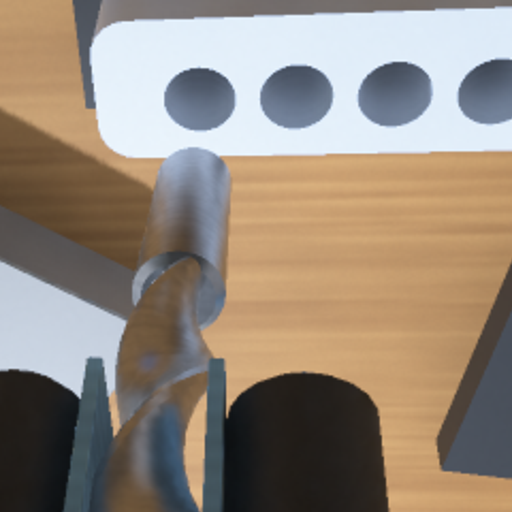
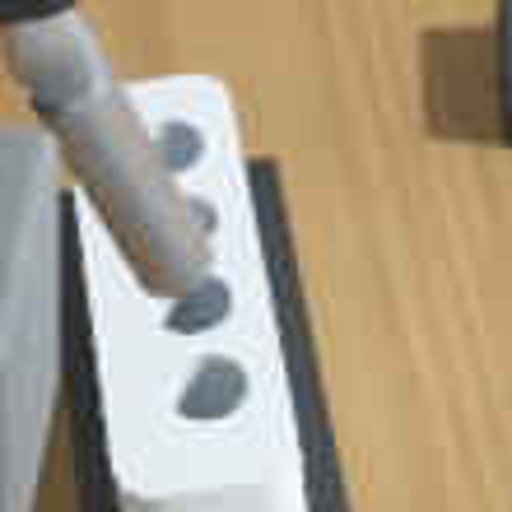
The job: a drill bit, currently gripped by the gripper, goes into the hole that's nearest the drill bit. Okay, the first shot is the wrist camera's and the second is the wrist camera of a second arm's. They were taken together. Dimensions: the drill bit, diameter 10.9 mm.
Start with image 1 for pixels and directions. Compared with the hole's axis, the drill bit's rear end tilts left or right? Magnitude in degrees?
left, 1°
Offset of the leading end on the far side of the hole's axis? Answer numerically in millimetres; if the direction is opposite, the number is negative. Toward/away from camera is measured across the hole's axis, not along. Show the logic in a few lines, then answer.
Image 1: leading end at (194, 180), hole at (199, 100)
Image 2: leading end at (178, 270), hole at (206, 387)
Let g be the gap along the axis, d the offset away from image 1's camera, and s the offset to the right in image 1
s ≈ 0.1 mm
In image 1 it looks 11.5 mm out along the axis: 0.51 g + 0.86 d = 11.5
In image 2 it looks 15.6 mm out along the axis: 0.62 g - 0.07 d + 0.78 s = 15.6
Solving: g = 24.9 mm, d = -1.4 mm
Answer: -1.4
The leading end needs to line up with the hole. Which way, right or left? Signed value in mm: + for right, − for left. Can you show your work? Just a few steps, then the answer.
Leading end at (194, 180), hole at (199, 100)
Gap along the axis ≈ 24.8 mm
Pushed straight in, it lands at (200, 93)
Its miss has a component of 0.3 px right
Scale that way ≈ 6.11 px/mm
Offset = 0.3 / 6.11 = 0.0 mm
Answer: 0.0
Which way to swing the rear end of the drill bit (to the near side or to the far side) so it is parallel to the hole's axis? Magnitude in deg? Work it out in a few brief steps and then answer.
If it were straight, the drill bit would be seen about 35° from end-on
It's seen about 21° from end-on
Its rear end leans 35 - 21 = 14° to the near side, so its leading end points to the far side
Answer: far side, 14°
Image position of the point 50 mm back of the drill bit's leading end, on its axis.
(171, 348)
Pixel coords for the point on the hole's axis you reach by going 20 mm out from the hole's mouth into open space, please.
(194, 169)
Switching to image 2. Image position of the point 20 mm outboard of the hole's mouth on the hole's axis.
(192, 293)
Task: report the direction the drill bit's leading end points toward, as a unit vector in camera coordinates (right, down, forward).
[0.34, 0.57, 0.75]
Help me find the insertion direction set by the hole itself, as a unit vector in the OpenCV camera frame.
[0.10, 0.62, 0.78]
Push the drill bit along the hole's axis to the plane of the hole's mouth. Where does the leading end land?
(196, 387)
